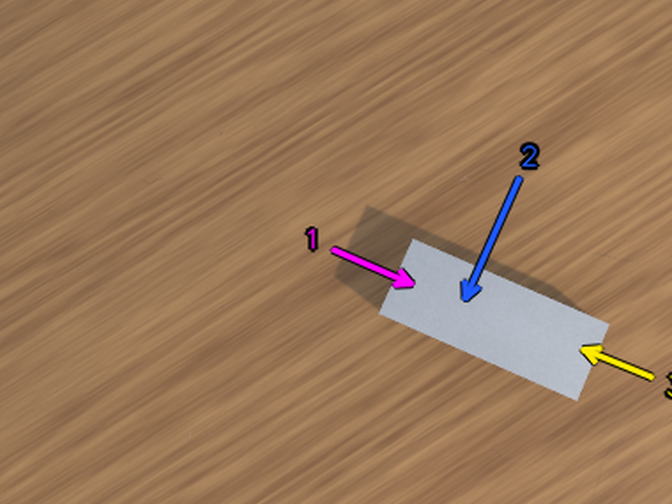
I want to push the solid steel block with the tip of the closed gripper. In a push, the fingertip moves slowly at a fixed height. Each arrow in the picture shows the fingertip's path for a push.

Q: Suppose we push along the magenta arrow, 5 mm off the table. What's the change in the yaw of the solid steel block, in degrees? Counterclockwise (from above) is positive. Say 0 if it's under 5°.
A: 0
